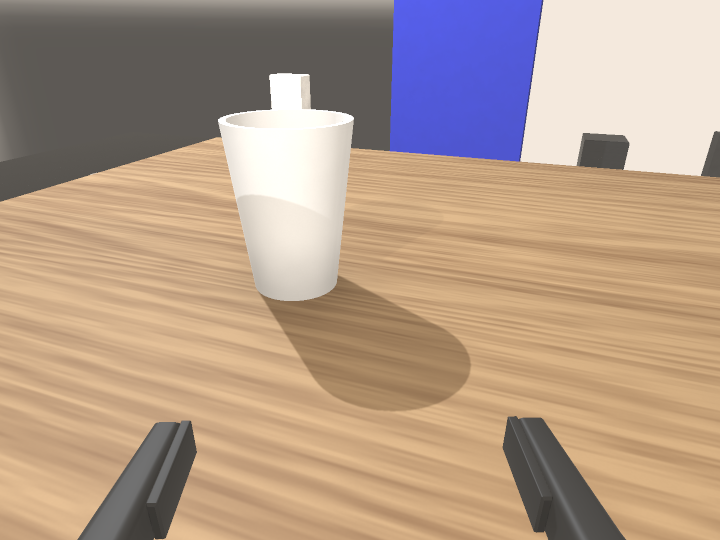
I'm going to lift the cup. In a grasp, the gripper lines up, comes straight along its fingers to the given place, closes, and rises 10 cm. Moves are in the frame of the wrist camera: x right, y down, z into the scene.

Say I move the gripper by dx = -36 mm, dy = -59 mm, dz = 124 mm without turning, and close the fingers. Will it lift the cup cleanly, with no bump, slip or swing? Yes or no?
No

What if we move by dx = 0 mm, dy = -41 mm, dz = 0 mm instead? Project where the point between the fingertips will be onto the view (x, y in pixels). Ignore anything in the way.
[350, 267]

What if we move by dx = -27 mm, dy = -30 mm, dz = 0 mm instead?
[240, 309]
